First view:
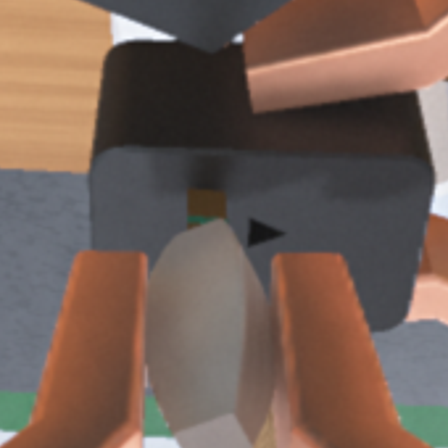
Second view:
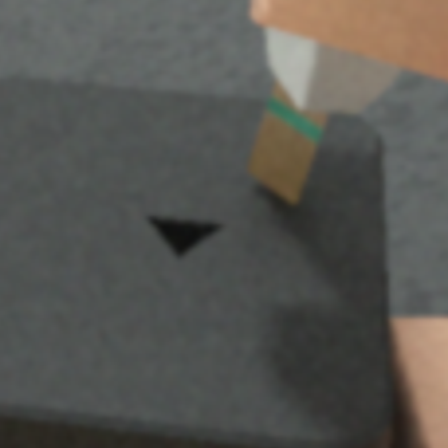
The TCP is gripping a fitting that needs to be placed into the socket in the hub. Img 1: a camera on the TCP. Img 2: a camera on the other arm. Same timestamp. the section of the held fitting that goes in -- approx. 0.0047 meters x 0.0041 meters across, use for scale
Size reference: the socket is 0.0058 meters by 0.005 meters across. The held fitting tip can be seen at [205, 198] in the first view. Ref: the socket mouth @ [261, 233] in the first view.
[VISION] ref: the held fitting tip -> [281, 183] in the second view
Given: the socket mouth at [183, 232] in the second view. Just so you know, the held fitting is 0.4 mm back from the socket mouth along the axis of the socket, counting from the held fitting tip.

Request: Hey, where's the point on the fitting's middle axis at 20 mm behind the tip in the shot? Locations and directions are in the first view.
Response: [209, 315]
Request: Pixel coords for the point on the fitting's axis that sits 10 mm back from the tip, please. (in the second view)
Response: [321, 67]
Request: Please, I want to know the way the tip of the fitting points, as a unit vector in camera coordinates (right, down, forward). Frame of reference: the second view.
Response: [-0.24, 0.91, 0.35]
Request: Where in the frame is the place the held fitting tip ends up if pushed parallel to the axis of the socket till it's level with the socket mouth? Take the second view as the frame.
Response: [281, 189]
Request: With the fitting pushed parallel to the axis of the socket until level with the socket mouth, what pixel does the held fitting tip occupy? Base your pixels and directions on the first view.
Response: [205, 195]
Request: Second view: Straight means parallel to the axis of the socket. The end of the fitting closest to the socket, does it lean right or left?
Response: It leans left.
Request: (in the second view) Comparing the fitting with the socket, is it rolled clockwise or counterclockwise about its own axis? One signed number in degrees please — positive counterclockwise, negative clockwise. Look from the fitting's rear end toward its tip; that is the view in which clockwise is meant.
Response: 25
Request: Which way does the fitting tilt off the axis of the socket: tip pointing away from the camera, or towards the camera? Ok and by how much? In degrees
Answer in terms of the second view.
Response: 2 degrees away
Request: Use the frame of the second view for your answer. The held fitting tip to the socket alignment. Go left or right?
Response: Left
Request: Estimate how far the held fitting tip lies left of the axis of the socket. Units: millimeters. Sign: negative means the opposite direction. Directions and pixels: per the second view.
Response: -6.8
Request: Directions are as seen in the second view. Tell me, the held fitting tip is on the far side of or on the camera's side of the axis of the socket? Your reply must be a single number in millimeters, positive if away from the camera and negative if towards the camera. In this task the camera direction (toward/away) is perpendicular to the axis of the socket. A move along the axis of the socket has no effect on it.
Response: 7.0
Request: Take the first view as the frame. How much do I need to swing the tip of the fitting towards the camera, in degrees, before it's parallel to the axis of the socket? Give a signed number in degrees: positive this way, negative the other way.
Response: 13
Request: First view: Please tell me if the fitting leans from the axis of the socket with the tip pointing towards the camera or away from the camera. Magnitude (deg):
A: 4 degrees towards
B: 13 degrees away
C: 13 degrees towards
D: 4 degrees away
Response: B
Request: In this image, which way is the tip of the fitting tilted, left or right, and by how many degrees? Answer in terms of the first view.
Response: Left, 2 degrees
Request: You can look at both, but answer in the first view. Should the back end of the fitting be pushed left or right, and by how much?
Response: Left, 2°
